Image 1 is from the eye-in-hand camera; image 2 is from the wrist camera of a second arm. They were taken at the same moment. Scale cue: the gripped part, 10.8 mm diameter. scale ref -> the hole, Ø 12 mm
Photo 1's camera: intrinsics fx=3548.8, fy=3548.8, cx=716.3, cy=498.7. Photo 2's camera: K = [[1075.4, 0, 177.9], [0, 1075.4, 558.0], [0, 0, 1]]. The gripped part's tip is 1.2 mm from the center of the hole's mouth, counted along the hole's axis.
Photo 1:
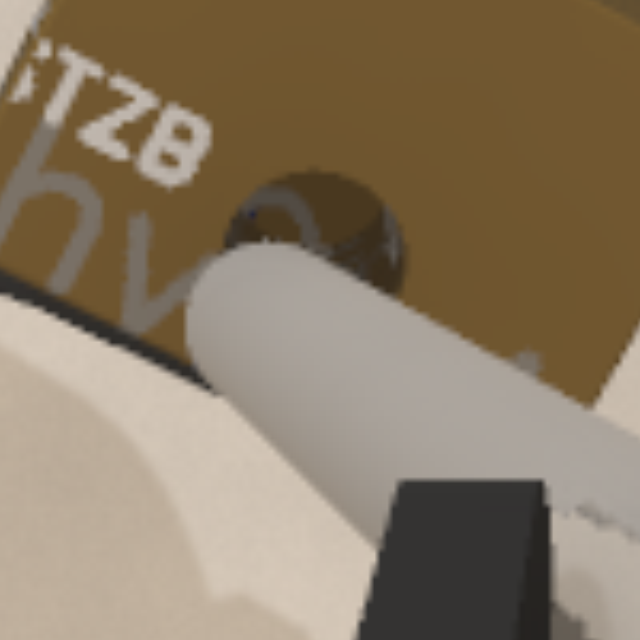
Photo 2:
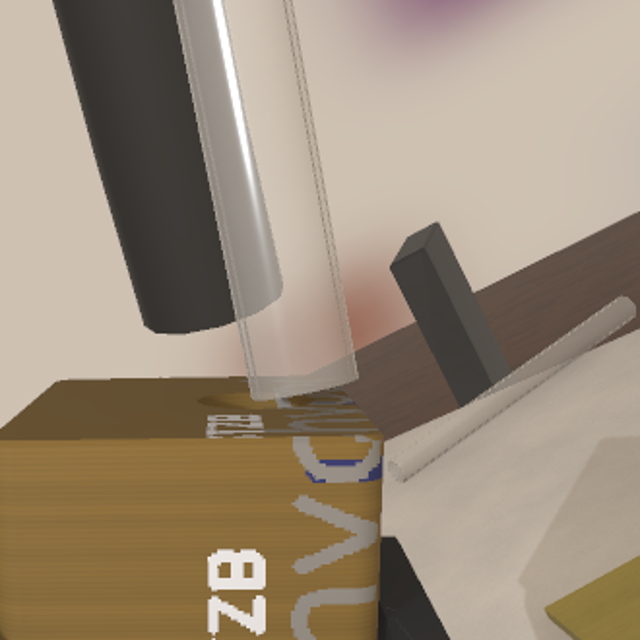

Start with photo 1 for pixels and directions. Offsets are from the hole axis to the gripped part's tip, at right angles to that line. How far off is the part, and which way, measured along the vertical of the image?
3.9 mm toward the bottom
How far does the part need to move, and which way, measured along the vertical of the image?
3.9 mm toward the top
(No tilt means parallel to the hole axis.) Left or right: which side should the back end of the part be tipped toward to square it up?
Left
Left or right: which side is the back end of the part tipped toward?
Right
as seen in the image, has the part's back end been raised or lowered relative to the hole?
it's been raised.
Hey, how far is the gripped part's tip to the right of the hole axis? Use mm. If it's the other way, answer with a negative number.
-3.1
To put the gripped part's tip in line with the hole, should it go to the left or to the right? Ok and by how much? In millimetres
3.1 mm right
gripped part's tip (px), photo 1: (268, 324)
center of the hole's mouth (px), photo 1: (314, 261)
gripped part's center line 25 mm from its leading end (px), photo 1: (325, 367)
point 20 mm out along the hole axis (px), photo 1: (317, 337)
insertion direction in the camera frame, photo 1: [-0.12, -0.29, 0.95]
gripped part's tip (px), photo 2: (304, 388)
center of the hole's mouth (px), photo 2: (255, 400)
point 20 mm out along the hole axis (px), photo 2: (255, 193)
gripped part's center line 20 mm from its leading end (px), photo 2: (266, 184)
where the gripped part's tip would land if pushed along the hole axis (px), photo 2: (304, 400)
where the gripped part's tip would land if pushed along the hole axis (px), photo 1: (268, 319)
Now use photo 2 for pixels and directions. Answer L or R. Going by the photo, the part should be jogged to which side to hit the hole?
L
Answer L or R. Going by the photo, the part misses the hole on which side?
R
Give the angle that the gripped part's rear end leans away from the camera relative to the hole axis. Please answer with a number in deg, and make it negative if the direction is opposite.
2
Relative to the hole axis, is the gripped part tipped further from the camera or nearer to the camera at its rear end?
further
